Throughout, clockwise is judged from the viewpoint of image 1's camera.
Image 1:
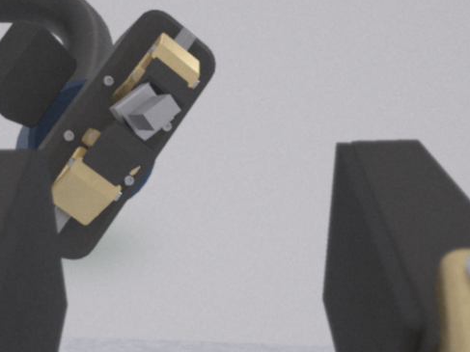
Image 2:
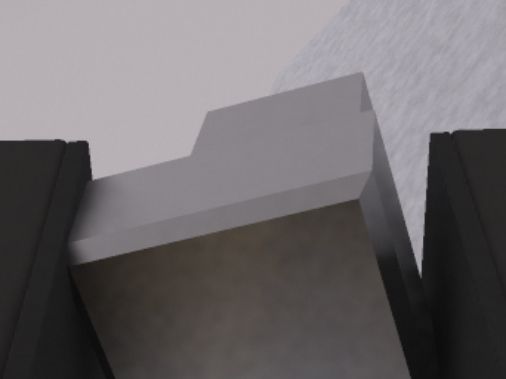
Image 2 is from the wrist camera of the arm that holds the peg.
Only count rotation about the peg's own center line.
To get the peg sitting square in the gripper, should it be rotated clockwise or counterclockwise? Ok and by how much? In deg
15.8 degrees counterclockwise
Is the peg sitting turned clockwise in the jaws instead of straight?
yes
